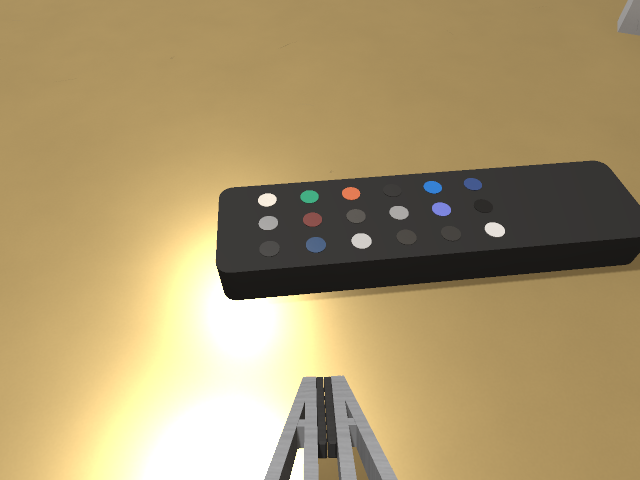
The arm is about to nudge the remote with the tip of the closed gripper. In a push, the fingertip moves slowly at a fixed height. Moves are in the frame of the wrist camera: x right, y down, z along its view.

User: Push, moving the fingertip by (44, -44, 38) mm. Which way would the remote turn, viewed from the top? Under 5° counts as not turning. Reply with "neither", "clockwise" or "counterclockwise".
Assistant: neither

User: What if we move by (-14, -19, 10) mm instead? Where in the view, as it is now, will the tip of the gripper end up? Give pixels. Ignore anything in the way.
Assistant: (278, 311)
